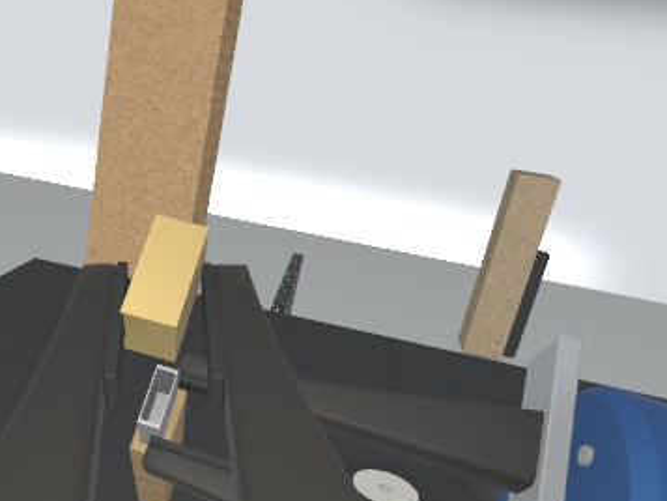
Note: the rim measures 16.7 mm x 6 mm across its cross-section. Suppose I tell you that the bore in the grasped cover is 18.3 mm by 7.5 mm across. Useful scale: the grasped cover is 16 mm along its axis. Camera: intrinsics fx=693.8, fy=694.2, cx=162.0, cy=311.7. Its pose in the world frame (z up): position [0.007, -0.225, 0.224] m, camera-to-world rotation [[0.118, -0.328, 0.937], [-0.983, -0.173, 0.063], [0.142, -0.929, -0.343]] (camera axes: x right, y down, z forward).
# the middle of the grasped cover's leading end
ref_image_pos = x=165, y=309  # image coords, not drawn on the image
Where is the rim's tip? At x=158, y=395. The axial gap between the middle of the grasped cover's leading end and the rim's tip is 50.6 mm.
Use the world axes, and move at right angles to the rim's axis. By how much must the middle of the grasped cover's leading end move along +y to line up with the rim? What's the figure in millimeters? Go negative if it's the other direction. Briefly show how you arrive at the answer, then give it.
Move right ≈ -1.8 mm, along [0.12, -0.98, 0.15]
Move farther from the camera ≈ -0.7 mm, along [0.70, 0.19, 0.69]
y: -1.8 × -0.98 + -0.7 × 0.19 = 1.6 mm
So: 1.6

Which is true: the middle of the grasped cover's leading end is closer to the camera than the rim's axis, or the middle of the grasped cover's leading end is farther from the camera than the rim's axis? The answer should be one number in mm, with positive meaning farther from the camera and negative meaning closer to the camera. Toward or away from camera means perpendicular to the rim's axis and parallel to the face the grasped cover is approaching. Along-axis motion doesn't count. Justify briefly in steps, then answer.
Leading end at x=165, y=309, rim at x=158, y=395
Gap along the axis ≈ 50.6 mm
Pushed straight on, it lands at x=165, y=393
Its miss has a component of 2.4 px farther from the camera
Scale that way ≈ 3.63 px/mm
Offset = 2.4 / 3.63 = 0.7 mm
So: 0.7

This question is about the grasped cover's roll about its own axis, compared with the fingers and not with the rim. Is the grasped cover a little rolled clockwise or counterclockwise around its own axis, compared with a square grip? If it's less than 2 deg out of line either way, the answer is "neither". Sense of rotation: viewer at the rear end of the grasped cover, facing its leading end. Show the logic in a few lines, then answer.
Across its leading end, its midline runs from x=141, y=302 to x=190, y=315
Square in the fingers, that would run from x=140, y=309 to x=191, y=309
So it's rolled about 17° clockwise
So: Clockwise

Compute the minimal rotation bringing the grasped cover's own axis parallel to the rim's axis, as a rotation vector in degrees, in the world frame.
[0, 0, 0]

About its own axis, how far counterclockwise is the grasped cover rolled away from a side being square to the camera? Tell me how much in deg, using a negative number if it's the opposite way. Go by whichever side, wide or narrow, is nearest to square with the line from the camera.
-17

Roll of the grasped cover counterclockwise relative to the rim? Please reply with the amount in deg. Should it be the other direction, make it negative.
1

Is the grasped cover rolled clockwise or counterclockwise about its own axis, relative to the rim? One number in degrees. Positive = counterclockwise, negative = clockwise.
1

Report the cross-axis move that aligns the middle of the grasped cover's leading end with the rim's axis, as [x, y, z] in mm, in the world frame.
[-0.7, 1.7, -0.7]

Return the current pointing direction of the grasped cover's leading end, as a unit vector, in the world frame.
[0.70, -0.02, -0.71]
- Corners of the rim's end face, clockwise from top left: x=157, y=364, x=178, y=370, x=159, y=428, x=137, y=422
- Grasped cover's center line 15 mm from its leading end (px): x=165, y=271
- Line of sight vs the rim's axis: 19 deg
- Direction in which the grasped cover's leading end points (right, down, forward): [0.00, 0.43, 0.90]
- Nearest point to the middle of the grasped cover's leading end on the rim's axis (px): x=156, y=312
